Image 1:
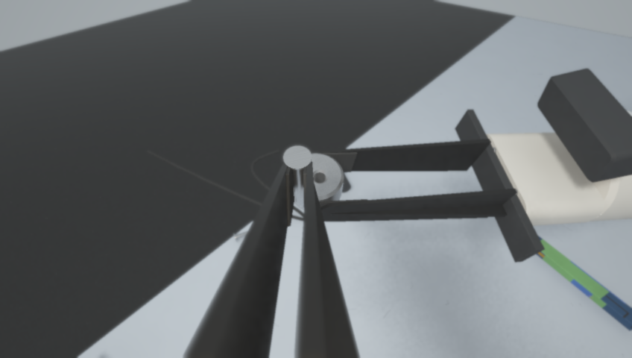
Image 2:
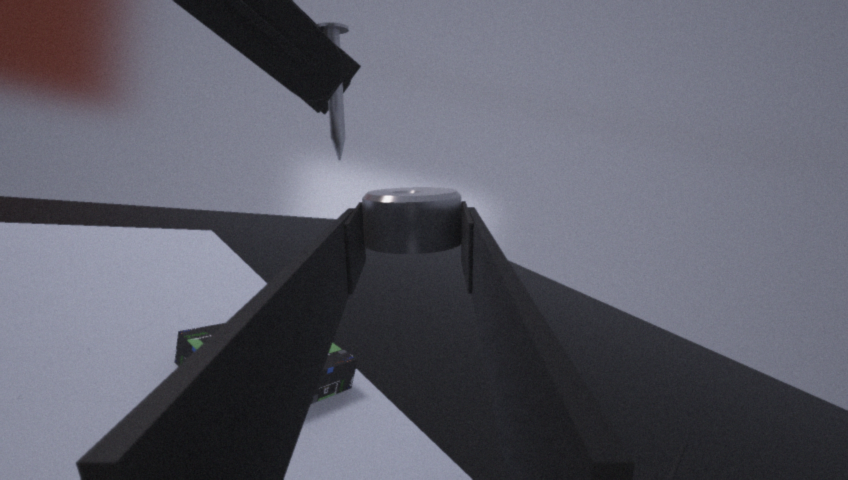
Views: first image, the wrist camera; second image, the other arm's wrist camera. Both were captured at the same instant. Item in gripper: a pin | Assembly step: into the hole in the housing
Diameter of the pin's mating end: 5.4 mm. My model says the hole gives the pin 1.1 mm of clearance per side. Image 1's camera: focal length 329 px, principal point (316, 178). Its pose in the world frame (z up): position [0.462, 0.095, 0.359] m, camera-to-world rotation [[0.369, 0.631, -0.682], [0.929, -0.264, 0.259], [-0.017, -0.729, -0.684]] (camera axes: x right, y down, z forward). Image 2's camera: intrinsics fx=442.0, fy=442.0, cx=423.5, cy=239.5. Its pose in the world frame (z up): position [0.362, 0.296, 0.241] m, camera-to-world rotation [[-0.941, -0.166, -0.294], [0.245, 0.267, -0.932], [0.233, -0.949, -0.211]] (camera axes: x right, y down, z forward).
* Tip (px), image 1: (301, 206)
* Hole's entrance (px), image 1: (319, 176)
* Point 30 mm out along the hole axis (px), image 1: (320, 146)
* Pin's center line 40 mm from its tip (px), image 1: (298, 164)
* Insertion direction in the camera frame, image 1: [0.00, 0.53, 0.85]
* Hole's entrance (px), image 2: (405, 191)
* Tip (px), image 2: (339, 160)
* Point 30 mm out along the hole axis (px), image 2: (402, 100)
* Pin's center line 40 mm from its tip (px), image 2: (332, 43)
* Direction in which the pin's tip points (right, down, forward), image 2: [0.02, 0.98, 0.21]
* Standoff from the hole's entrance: 10.7 mm
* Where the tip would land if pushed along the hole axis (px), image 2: (341, 189)
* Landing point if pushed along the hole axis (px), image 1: (301, 215)
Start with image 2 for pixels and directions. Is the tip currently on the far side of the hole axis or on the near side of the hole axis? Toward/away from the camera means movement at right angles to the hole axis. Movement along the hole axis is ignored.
Far side
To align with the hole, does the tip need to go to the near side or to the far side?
Near side
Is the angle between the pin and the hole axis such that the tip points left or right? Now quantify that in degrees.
0°
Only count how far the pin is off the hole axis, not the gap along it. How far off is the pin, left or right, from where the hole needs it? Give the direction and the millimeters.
22.7 mm left
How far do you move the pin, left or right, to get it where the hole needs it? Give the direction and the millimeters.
22.7 mm right
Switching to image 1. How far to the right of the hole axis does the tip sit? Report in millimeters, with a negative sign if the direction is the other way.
-10.9
